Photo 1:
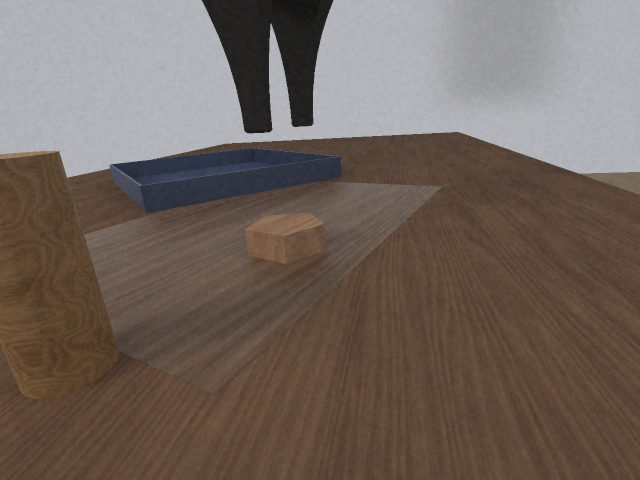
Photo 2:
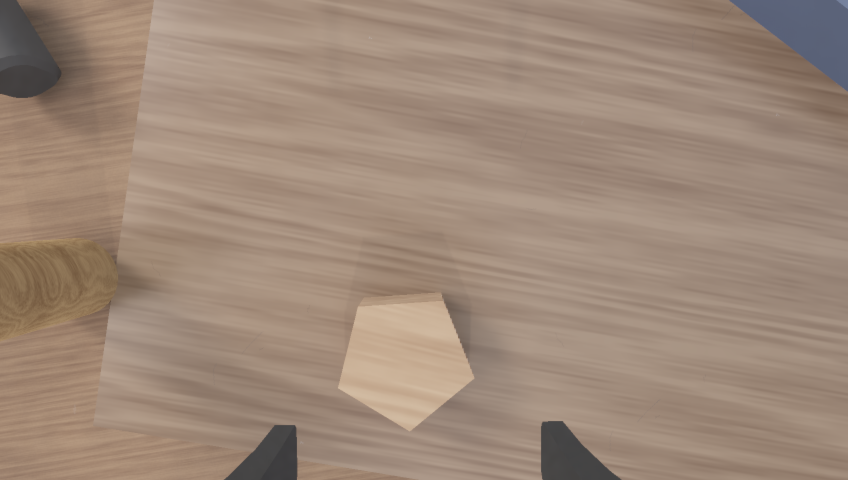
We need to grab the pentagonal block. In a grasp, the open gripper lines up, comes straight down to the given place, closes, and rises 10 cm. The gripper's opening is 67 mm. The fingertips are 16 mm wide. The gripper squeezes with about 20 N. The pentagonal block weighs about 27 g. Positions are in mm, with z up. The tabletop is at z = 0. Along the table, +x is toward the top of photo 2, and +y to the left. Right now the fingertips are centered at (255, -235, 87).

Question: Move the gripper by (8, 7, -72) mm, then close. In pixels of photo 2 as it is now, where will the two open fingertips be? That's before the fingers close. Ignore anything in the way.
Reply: (324, 346) and (479, 344)

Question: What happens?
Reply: It's held firmly, and lifts cleanly.

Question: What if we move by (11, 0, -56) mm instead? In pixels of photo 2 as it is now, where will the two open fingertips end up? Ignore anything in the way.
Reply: (334, 348) and (502, 346)
